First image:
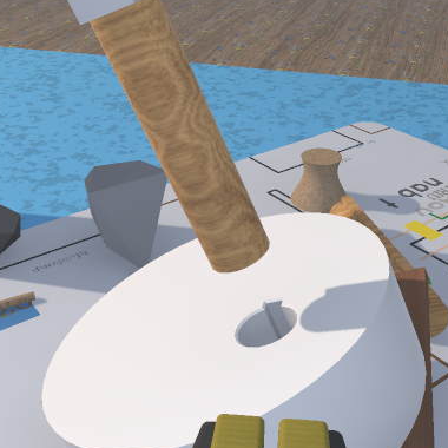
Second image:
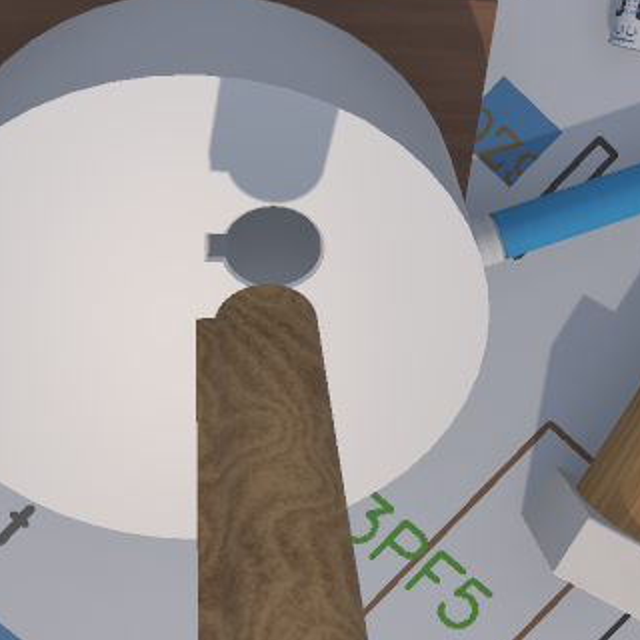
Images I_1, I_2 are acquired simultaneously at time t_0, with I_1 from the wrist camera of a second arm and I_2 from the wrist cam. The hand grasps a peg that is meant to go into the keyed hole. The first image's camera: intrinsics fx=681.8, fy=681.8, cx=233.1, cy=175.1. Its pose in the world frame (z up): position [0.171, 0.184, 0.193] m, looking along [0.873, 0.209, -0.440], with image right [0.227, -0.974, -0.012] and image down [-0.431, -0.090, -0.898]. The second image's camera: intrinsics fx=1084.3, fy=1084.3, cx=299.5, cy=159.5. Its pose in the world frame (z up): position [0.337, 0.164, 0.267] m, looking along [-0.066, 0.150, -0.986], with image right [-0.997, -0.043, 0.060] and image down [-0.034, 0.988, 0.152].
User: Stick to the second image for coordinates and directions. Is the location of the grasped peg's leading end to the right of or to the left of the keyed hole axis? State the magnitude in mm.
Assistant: Left, 1.6 mm

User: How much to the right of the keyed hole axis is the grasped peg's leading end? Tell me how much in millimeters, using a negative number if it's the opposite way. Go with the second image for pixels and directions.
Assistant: -1.6

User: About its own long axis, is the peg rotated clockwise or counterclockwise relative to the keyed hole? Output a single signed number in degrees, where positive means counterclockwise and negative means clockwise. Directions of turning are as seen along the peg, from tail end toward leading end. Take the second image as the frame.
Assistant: 3.6

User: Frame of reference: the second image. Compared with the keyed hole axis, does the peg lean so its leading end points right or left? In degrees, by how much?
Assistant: Left, 2.7 degrees

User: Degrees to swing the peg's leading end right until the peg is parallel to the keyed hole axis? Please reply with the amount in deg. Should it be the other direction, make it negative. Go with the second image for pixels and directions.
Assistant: 2.7

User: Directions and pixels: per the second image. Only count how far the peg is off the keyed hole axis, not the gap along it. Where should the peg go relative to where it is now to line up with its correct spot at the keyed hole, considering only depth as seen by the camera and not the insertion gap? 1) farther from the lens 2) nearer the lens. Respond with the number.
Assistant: 1

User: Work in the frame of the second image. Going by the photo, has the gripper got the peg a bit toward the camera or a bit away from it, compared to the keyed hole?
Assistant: A bit toward the camera, 1.1 mm.
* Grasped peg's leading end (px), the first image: [240, 253]
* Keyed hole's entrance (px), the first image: [266, 324]
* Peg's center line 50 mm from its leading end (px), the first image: [165, 96]
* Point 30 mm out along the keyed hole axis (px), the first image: [227, 238]
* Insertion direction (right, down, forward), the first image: [0.38, 0.87, 0.33]
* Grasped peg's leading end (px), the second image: [265, 325]
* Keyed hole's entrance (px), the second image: [272, 249]
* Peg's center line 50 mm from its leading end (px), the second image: [288, 569]
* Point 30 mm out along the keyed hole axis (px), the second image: [276, 354]
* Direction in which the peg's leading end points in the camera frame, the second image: [-0.09, -0.51, 0.86]
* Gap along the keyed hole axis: 23.8 mm
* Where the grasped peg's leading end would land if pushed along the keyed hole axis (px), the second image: [264, 244]
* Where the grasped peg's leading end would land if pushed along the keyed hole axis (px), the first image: [270, 320]

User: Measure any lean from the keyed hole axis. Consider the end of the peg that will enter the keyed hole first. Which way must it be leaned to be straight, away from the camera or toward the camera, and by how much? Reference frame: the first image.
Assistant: Toward the camera, 2.5°

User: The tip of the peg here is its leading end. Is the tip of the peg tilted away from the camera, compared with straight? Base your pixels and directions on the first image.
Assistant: Yes

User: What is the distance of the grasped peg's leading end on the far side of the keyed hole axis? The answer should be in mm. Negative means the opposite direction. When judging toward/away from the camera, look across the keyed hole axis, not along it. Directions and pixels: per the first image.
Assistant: 1.2

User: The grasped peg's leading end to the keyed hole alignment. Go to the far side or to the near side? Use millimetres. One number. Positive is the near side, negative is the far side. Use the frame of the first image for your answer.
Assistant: 1.2
